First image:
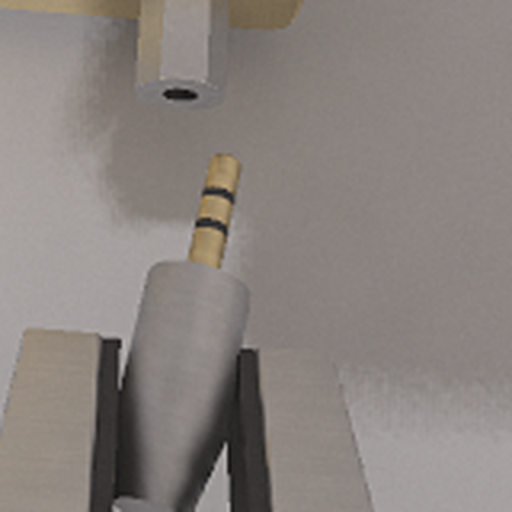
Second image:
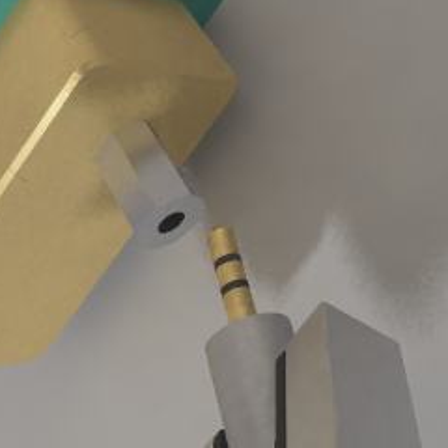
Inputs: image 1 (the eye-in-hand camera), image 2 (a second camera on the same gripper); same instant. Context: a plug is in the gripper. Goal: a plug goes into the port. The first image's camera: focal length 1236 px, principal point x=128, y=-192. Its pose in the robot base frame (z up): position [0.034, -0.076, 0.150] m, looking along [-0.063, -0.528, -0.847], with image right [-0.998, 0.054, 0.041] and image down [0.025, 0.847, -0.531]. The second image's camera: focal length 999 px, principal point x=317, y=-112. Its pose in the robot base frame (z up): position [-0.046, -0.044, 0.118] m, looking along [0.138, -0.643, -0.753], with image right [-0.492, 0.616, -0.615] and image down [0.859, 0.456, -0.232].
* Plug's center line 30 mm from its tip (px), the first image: x=162, y=456
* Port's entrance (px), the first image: x=180, y=94
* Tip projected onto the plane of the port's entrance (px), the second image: x=194, y=193

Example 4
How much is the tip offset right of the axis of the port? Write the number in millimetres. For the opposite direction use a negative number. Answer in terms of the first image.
5.2

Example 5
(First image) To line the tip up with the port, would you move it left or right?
Left

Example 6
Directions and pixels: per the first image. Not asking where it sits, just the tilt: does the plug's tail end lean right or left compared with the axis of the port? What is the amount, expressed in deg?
Left, 10°

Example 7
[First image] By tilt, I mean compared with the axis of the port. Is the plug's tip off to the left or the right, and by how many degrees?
The right, 10°
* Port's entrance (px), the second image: x=171, y=222

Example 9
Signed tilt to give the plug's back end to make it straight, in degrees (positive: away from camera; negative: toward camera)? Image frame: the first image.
+11°

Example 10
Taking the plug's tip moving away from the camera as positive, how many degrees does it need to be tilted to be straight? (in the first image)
-11°
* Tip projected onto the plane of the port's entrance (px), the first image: x=228, y=99
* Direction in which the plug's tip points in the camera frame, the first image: [0.24, -0.70, 0.67]
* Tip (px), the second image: x=218, y=231

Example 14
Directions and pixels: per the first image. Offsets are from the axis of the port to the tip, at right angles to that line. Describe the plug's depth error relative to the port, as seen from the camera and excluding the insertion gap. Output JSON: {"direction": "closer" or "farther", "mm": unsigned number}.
{"direction": "farther", "mm": 0.8}

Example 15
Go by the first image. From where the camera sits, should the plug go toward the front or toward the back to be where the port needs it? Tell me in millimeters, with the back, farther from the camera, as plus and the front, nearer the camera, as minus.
-0.8 mm
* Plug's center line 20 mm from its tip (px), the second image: x=262, y=387
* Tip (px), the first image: x=226, y=159
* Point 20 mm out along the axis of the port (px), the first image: x=170, y=287
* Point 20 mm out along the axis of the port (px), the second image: x=247, y=350

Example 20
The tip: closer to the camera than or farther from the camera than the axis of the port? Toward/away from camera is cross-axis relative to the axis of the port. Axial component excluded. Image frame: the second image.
Closer

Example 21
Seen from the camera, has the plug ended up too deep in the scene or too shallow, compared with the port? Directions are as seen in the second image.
Too shallow
